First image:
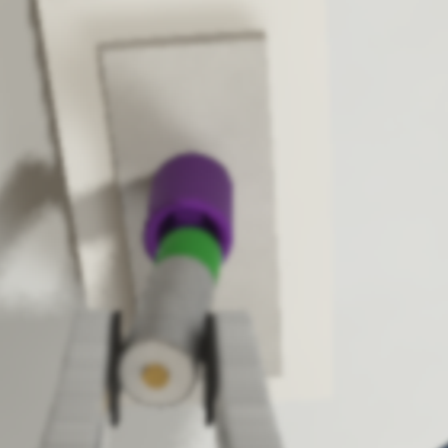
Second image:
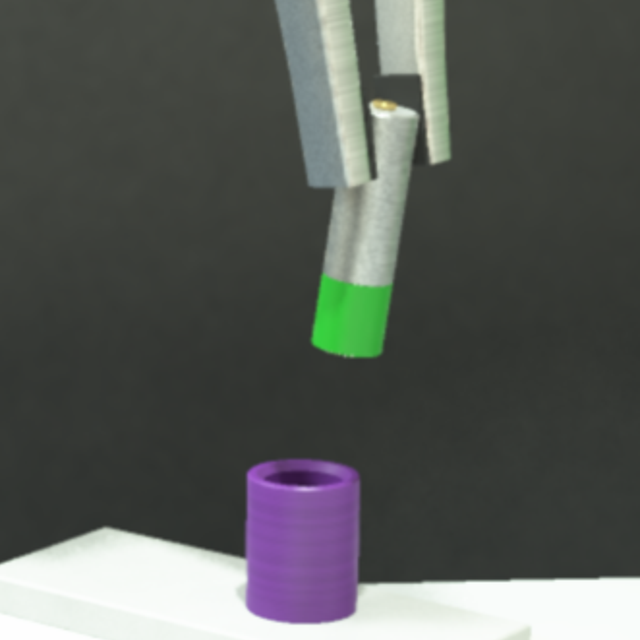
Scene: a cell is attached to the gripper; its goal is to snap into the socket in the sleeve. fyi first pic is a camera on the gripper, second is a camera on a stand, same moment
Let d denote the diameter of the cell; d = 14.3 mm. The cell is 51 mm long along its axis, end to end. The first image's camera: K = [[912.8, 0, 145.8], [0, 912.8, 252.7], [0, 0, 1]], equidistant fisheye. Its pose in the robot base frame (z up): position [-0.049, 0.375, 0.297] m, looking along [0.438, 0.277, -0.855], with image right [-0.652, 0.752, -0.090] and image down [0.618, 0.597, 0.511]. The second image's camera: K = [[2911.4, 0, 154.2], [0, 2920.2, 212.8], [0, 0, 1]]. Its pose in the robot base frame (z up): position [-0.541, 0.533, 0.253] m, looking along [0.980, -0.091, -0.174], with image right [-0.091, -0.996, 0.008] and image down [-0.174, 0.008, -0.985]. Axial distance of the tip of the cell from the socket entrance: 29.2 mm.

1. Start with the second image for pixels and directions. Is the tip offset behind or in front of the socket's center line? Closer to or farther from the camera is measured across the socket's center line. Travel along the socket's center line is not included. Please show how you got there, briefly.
The second image: tip at (346,348), socket at (303,473)
The first image: tip at (190,257), socket at (187,240)
Let g be the gap along the axis, d the offset away from the second image's camera, and s the offset to the right in the second image
s ≈ 8.4 mm
In the second image it looks 25.7 mm out along the axis: 0.97 g + 0.26 d = 25.7
In the first image it looks 1.0 mm across the axis (right is positive): -0.72 d - 0.7 s = 1.0
Solving: g = 29.1 mm, d = -9.6 mm
So: In front
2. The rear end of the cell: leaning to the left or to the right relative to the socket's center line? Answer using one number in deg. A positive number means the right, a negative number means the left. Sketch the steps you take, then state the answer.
Tip at (346,348)
50 mm back along its center line: (384,108)
If it were straight, that would be at (351,105)
The difference has a component of 32.9 px to the right
At about 4.98 px/mm, that's 32.9 / 4.98 = 6.6 mm
Its rear end leans asin(6.6 / 50) = 8° that way, so its tip points to the left
So: 8
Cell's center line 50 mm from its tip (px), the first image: (156,374)
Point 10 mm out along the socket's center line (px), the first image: (185,260)
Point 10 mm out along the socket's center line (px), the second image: (304,427)
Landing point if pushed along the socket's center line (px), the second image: (343,486)
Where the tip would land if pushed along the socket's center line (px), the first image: (195,197)
